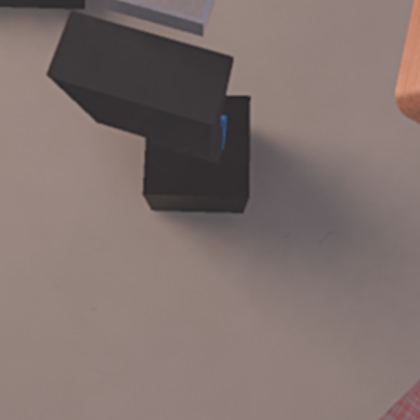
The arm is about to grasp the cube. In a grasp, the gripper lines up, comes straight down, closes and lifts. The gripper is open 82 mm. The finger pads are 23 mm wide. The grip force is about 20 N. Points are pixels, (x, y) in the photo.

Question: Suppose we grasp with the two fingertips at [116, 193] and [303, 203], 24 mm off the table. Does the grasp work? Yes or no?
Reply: Yes
